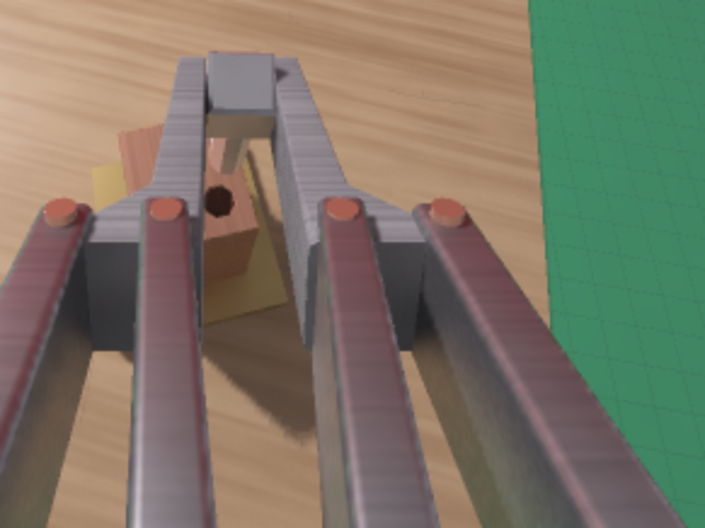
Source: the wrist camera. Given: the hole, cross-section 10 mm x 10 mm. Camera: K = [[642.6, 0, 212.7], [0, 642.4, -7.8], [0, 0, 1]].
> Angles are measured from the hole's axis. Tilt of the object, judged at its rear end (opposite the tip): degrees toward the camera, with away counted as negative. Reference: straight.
7°
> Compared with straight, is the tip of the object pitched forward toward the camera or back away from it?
The tip is pitched back away from the camera.
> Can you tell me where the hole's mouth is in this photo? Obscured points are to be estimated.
(219, 201)
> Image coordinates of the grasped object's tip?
(226, 158)
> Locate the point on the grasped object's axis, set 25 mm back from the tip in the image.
(232, 128)
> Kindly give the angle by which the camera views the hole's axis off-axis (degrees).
20
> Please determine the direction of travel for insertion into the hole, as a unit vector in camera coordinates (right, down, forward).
[-0.04, 0.62, 0.79]
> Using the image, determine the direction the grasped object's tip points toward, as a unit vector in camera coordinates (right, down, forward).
[-0.05, 0.52, 0.85]
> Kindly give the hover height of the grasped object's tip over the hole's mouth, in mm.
36
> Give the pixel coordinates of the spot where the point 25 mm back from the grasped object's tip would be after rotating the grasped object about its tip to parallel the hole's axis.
(232, 117)
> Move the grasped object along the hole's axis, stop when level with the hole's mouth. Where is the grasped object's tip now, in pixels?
(219, 203)
